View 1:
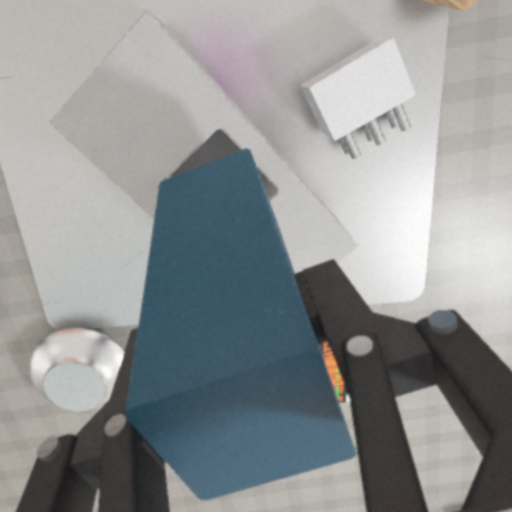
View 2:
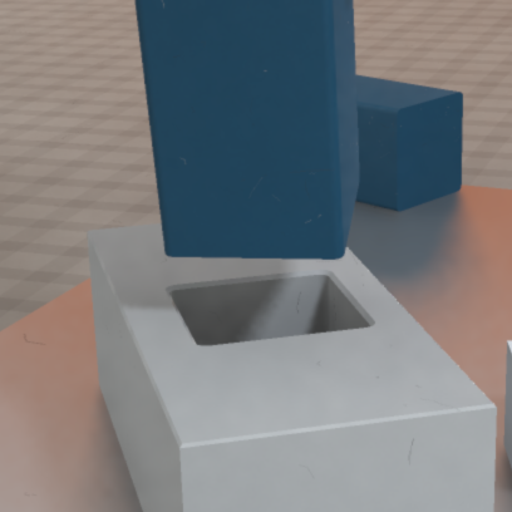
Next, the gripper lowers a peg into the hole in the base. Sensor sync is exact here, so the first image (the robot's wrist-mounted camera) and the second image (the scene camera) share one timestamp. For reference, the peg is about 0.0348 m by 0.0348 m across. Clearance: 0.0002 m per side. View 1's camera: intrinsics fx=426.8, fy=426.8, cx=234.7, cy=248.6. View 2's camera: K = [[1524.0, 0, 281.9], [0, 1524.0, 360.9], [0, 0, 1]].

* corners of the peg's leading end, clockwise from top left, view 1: (156, 182), (249, 146), (279, 227), (196, 257)
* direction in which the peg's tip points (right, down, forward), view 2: [0.06, 0.83, 0.56]
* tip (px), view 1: (221, 206)
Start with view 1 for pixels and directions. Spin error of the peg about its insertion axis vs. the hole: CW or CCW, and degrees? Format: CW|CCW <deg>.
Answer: CW 22
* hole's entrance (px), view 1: (218, 189)
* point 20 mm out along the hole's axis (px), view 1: (217, 203)
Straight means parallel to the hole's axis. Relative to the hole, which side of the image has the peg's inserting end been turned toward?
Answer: Left
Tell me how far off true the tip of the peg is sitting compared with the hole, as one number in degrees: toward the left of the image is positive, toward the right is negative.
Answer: 4°
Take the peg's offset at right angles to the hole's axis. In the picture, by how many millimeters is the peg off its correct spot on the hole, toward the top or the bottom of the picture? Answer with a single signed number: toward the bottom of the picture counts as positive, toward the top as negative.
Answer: +1 mm
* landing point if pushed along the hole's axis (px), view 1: (221, 192)
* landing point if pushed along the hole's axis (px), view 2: (268, 307)
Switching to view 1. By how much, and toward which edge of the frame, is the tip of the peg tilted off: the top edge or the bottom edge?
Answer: 11° toward the top edge
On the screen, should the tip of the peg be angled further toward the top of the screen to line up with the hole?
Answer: No
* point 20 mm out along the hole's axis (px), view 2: (263, 211)
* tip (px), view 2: (265, 214)
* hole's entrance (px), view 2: (266, 305)
